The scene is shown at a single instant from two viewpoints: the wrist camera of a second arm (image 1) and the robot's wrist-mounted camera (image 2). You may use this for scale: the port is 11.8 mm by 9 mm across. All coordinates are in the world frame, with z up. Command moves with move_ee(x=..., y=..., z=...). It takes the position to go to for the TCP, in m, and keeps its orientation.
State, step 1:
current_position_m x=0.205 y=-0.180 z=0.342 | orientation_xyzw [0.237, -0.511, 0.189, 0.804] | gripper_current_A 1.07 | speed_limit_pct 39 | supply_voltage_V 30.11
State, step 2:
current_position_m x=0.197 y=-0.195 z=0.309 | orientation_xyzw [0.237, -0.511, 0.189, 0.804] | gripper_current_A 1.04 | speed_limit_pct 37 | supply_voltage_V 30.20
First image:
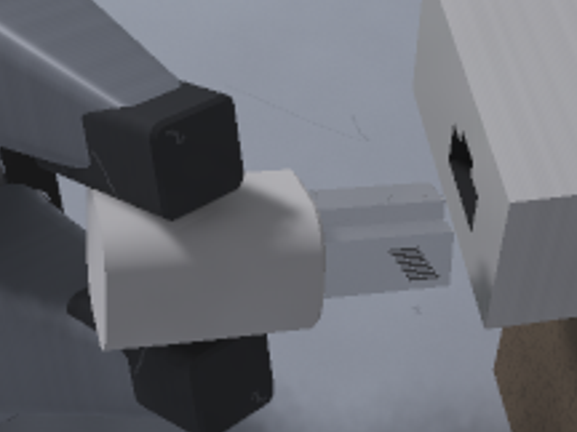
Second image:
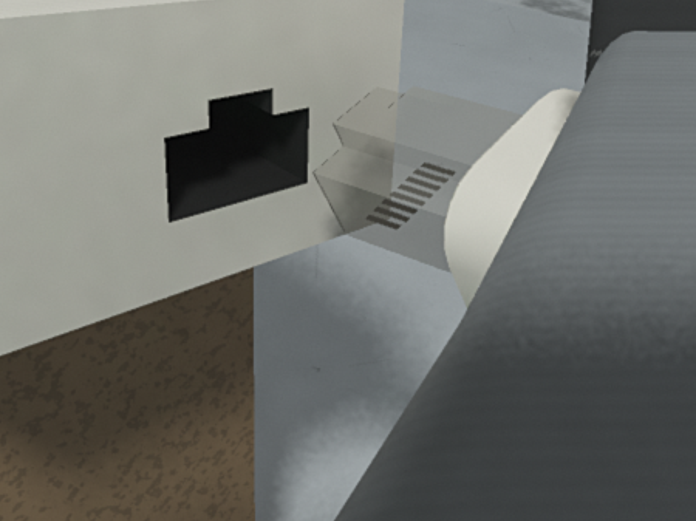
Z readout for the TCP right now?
0.309 m
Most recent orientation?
[0.237, -0.511, 0.189, 0.804]
